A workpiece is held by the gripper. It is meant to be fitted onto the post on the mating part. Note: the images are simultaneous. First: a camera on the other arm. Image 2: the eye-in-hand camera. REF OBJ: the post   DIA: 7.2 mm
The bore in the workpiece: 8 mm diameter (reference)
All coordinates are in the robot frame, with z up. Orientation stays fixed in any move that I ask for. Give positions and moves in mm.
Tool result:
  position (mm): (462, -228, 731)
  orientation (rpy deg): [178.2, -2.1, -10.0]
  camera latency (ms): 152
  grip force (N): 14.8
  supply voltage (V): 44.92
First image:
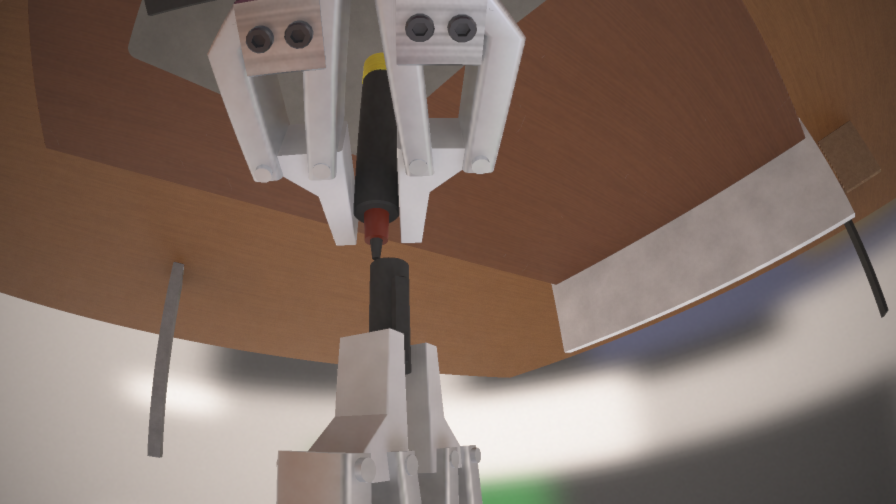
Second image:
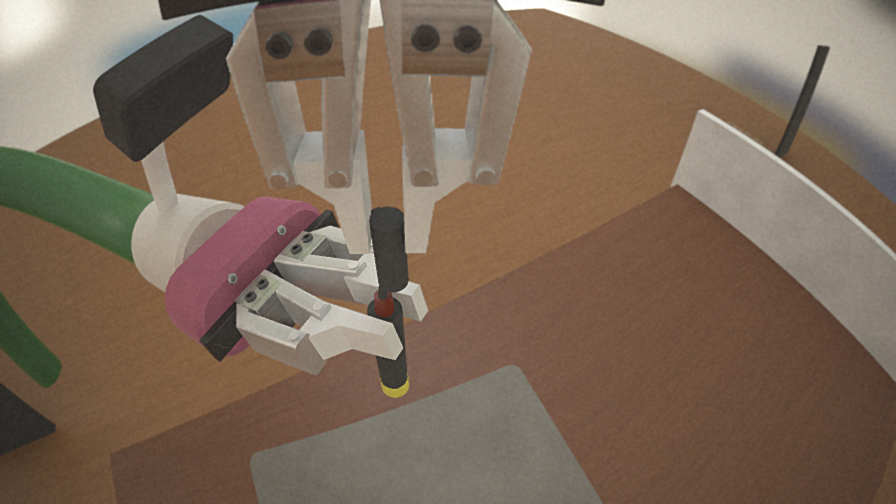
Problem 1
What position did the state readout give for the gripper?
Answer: (462, -228, 731)
